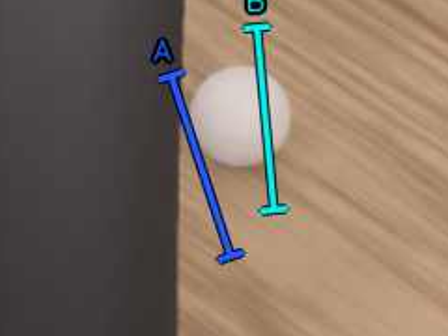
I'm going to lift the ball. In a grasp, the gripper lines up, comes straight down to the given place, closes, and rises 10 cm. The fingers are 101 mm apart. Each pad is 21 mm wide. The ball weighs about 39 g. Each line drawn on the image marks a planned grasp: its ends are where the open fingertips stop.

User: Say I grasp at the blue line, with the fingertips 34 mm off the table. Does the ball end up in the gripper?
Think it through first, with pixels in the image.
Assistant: Open fingertips: (171, 75) and (230, 256)
Way in: clear.
The fingers overlap it by 9 mm from their tips.
They only catch its edge, so the first finger pushes it aside.
Answer: No
